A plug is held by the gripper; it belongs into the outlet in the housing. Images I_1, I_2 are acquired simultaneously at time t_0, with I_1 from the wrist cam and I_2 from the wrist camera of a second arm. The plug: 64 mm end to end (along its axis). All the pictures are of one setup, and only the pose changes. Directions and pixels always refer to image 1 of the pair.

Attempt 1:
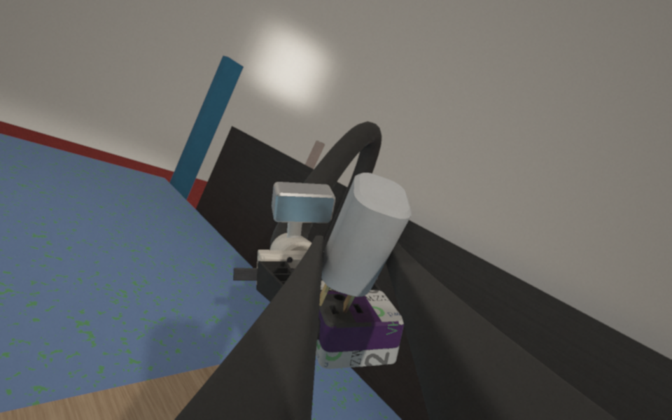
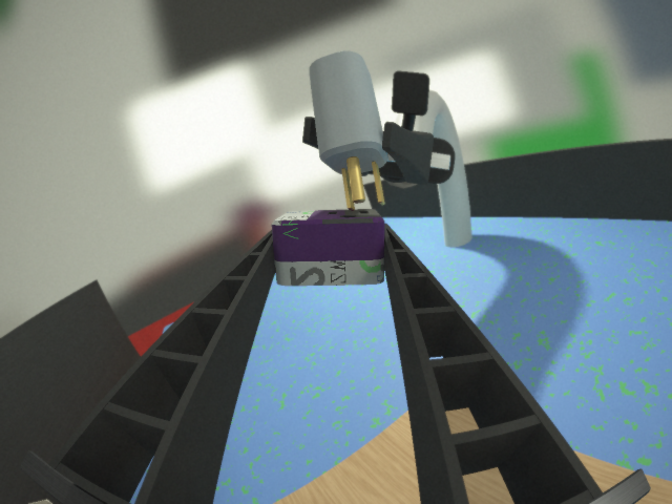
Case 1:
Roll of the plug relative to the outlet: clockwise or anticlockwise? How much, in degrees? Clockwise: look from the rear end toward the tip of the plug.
Clockwise, 16°
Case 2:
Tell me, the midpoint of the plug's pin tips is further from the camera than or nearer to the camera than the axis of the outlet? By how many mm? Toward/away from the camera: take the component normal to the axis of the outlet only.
Nearer, 2.1 mm
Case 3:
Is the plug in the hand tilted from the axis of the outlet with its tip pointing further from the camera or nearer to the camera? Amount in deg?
Further, 14°
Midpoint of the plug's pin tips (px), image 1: (333,297)
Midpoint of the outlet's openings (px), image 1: (343,303)
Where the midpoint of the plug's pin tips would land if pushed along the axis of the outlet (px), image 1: (332,303)
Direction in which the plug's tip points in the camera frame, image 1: [-0.33, 0.81, 0.49]

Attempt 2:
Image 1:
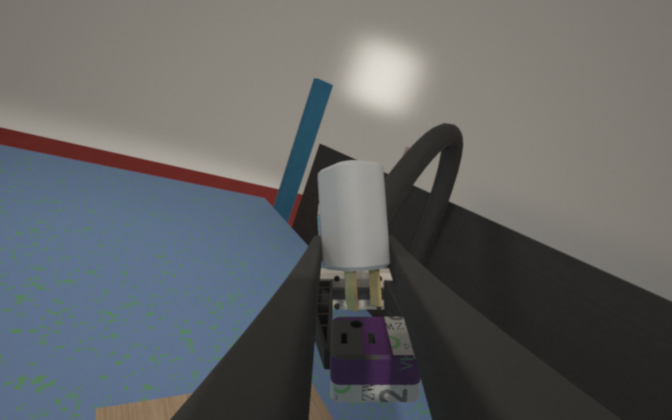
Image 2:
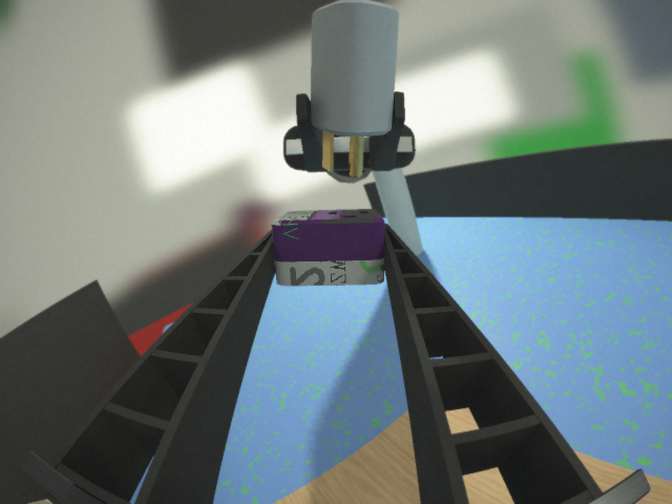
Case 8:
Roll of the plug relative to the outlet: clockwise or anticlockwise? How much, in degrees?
Anticlockwise, 32°
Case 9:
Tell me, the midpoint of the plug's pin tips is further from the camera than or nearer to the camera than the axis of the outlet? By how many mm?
Nearer, 5.8 mm
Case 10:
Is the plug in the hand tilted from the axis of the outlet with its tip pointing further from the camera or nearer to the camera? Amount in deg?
Nearer, 20°
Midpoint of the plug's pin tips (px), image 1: (358,306)
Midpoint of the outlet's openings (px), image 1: (357,331)
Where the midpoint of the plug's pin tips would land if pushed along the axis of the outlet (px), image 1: (357,338)
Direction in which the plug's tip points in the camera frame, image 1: [0.06, 0.99, -0.08]

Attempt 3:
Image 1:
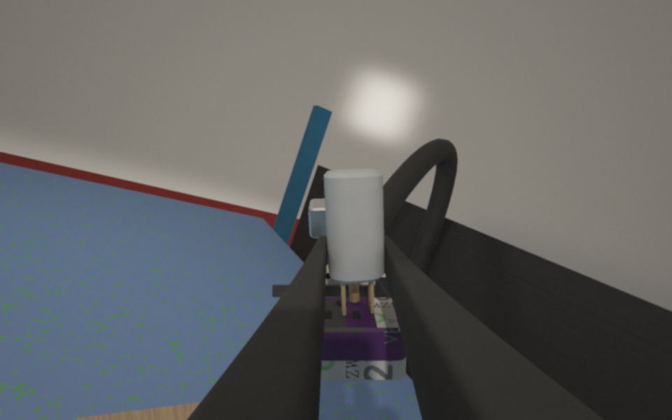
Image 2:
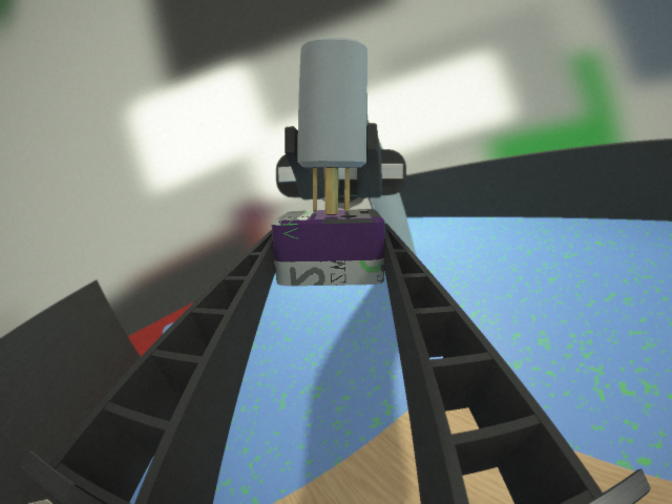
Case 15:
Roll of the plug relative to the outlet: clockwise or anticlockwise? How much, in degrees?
Anticlockwise, 4°
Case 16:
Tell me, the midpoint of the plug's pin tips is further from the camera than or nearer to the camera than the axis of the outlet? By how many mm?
Further, 0.5 mm
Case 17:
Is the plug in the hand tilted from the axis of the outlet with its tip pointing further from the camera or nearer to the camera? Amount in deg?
Nearer, 1°
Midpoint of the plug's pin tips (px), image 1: (356,306)
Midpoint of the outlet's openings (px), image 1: (342,308)
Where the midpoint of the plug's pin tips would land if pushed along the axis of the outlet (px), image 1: (356,308)
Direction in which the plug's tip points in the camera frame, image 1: [0.04, 0.98, 0.17]

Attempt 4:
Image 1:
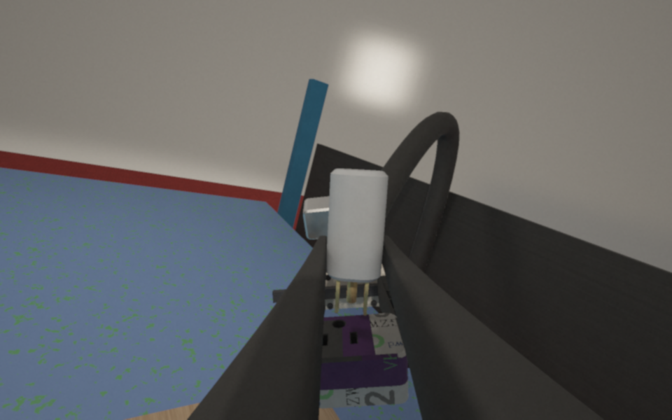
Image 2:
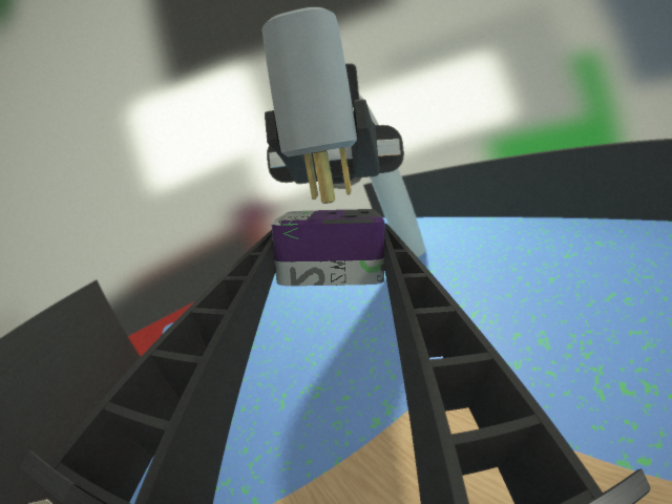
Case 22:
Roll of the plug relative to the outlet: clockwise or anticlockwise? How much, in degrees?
Clockwise, 4°
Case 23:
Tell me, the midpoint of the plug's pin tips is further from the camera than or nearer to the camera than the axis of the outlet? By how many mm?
Further, 8.3 mm
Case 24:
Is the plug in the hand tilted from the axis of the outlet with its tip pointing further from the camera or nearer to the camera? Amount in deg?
Nearer, 7°
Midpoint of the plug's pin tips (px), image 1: (350,307)
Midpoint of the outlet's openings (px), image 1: (339,331)
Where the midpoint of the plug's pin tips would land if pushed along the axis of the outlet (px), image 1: (351,319)
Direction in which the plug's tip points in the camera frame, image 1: [-0.05, 0.99, 0.14]
